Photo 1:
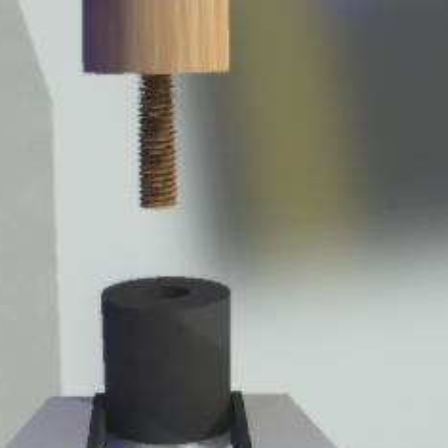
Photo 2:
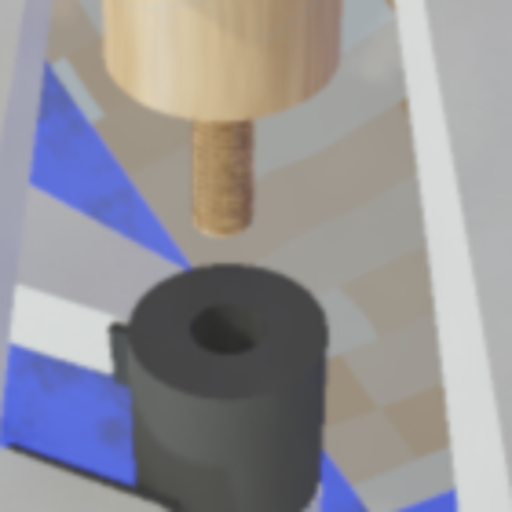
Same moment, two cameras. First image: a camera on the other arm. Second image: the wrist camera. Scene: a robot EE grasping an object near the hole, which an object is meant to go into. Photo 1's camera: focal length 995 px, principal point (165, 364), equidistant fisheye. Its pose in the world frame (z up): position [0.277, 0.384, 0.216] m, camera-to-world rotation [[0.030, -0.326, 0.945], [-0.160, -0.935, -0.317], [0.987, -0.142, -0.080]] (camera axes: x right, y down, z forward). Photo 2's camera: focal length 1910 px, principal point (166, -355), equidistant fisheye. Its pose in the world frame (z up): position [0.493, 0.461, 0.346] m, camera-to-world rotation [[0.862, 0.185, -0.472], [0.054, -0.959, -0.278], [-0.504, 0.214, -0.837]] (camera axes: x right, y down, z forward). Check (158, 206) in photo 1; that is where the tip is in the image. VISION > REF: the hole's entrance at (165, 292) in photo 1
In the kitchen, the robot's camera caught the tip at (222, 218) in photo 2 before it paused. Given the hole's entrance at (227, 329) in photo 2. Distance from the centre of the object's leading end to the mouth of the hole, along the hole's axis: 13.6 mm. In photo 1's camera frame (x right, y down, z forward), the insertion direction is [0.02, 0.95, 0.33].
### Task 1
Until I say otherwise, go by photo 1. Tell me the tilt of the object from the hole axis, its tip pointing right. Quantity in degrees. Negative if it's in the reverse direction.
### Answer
0
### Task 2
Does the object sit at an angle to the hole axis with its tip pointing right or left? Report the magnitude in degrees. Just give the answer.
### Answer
0°
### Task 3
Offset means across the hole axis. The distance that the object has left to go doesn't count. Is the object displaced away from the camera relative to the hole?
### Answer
No
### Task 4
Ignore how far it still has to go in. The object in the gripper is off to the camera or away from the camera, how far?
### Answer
To the camera, 1 mm.
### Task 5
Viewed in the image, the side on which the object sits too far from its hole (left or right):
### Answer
Left
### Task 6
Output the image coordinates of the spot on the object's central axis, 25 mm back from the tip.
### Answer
(155, 39)
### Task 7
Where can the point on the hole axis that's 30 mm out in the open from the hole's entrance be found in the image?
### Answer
(162, 96)
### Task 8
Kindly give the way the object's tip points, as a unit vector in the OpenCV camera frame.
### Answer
[0.02, 0.95, 0.32]
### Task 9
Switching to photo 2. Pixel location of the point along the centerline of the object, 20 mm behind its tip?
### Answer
(223, 51)
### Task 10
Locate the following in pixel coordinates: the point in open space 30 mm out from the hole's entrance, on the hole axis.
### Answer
(227, 91)
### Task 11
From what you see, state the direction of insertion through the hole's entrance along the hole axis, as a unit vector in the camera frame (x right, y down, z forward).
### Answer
[0.02, 0.92, 0.39]
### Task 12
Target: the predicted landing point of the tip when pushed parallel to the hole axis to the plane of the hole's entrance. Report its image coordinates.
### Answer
(223, 320)
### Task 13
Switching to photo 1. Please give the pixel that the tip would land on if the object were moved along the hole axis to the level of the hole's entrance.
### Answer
(160, 293)
